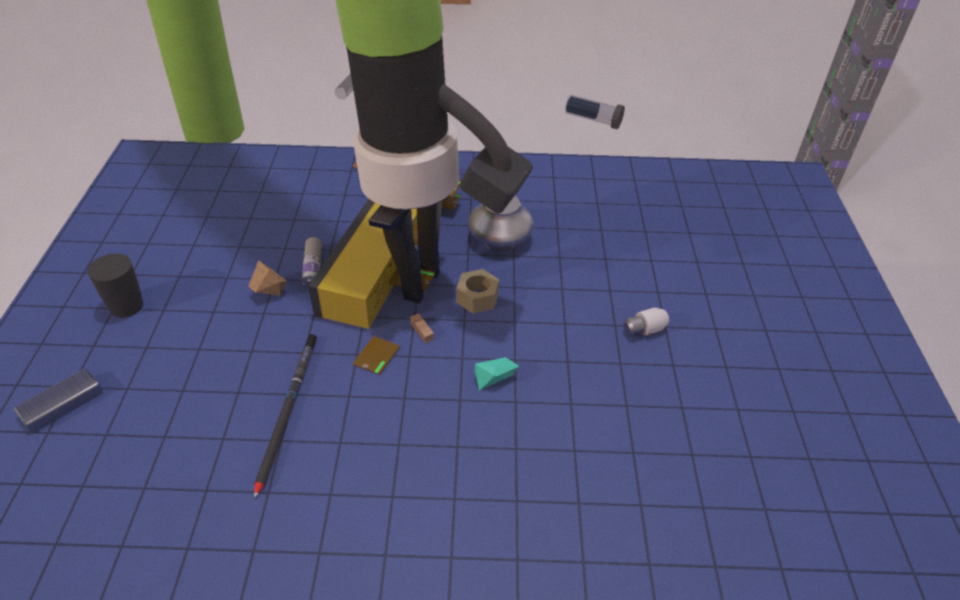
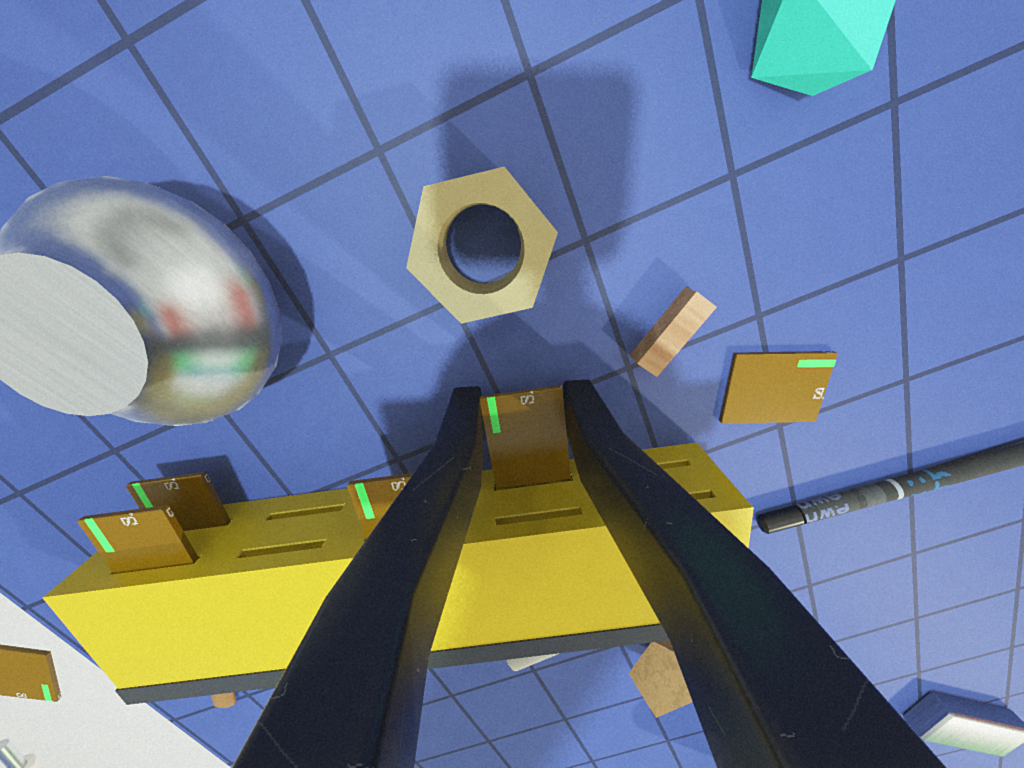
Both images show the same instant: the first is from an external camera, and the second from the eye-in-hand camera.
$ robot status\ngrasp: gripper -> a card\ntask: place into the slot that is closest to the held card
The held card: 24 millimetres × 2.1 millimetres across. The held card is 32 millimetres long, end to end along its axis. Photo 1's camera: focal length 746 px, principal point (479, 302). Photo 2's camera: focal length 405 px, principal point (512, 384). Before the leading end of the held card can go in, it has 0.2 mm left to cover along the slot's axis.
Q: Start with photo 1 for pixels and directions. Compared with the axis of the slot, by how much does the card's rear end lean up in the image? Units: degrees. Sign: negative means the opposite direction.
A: 0
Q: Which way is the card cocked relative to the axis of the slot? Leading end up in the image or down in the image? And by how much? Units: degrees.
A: 0°
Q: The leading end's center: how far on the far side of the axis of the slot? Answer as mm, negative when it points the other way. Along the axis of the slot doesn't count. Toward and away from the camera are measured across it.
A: 0
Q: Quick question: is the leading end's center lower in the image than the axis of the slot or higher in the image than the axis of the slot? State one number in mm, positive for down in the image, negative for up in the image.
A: 0
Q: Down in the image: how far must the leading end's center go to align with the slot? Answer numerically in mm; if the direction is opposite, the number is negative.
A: 0
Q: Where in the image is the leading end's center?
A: (394, 274)
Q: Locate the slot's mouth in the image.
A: (394, 274)
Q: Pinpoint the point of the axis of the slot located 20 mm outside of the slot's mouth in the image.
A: (416, 279)
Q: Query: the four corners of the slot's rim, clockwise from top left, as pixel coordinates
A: (399, 263), (399, 266), (389, 284), (388, 282)
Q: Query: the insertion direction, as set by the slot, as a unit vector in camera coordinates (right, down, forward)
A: [-0.96, -0.22, 0.19]
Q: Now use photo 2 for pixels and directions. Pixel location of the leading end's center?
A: (533, 482)
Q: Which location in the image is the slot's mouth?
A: (533, 482)
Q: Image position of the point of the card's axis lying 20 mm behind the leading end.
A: (525, 427)
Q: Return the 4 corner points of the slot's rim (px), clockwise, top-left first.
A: (495, 484), (570, 474), (572, 480), (495, 490)
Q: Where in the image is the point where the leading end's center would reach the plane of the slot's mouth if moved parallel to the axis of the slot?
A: (533, 482)
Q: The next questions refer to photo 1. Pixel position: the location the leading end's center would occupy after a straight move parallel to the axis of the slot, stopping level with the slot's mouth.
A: (394, 274)
